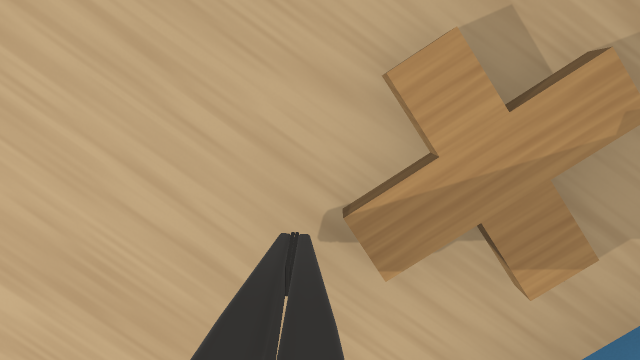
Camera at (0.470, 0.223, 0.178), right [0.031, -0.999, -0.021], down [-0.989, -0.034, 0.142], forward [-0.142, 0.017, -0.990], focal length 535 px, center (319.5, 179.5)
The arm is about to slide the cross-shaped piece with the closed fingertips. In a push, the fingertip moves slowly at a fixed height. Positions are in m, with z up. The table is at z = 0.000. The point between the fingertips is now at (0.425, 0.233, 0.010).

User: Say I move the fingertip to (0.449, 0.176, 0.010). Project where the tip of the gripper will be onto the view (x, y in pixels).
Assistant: (477, 178)

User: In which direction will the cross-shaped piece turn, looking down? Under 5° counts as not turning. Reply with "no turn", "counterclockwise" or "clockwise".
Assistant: no turn

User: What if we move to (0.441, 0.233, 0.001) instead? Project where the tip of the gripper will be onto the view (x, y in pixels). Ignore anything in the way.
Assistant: (297, 192)

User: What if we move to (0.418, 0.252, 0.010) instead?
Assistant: (235, 262)

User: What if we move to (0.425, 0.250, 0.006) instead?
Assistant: (244, 240)

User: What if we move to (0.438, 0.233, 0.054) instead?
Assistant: (283, 240)

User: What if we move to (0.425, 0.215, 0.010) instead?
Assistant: (350, 247)

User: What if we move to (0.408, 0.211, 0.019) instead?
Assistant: (361, 306)
